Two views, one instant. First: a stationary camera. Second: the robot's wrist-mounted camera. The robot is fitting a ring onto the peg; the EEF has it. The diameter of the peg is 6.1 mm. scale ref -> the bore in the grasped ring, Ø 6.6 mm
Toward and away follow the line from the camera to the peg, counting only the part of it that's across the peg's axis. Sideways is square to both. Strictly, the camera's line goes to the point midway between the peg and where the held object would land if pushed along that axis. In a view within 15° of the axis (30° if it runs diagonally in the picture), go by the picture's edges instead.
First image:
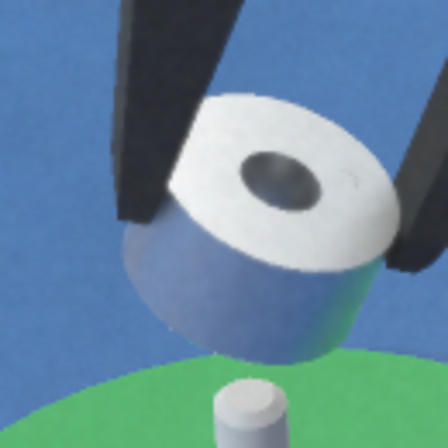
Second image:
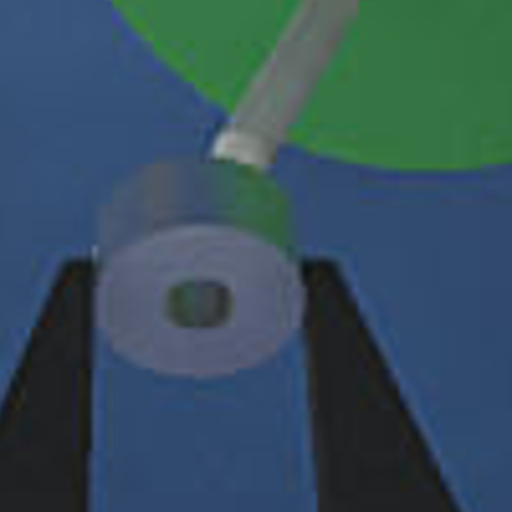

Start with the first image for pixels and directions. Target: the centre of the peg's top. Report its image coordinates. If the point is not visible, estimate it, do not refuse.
(249, 395)
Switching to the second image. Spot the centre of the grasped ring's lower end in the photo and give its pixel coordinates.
(197, 230)
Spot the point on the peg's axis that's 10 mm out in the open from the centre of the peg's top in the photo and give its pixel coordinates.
(206, 215)
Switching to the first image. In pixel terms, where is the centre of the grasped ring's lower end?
(239, 278)
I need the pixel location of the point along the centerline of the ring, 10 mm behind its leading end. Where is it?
(278, 186)
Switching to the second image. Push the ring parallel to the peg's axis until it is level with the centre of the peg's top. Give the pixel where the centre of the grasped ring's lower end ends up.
(238, 162)
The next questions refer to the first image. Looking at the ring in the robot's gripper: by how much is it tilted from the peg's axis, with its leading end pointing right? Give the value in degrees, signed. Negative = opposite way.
-21.0
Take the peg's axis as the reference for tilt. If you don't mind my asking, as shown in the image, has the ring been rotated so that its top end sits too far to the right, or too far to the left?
Its top end sits 21.0° too far to the right.
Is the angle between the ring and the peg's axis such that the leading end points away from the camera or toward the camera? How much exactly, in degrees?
away, 3.1 deg
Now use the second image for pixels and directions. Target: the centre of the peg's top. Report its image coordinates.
(238, 161)
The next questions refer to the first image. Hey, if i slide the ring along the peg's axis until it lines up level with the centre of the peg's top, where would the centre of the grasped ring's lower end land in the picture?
(249, 396)
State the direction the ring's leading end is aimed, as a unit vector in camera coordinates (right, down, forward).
[-0.36, 0.61, 0.71]
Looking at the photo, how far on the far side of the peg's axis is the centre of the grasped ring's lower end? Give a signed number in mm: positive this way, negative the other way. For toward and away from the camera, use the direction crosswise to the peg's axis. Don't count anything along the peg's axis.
-0.2
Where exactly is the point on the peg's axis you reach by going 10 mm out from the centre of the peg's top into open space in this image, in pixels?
(241, 301)
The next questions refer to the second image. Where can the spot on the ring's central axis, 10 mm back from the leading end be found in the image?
(199, 300)
